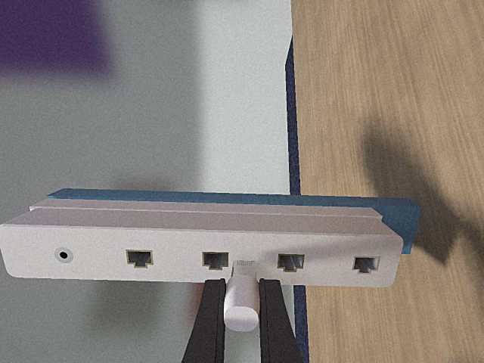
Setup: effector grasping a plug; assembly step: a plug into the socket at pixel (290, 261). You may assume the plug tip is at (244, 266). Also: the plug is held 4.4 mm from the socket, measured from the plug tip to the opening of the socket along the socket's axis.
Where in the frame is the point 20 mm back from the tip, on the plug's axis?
(242, 294)

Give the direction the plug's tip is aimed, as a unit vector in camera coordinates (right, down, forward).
[0.05, -0.27, 0.96]

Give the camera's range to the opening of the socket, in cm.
13.7 cm

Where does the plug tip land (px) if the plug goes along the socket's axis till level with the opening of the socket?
(244, 260)

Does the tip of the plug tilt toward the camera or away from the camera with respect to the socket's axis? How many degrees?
1° away

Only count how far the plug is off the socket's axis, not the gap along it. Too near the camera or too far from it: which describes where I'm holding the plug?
Too near the camera.

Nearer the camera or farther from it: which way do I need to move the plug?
Farther from it.

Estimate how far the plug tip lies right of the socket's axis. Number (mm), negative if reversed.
-24.1
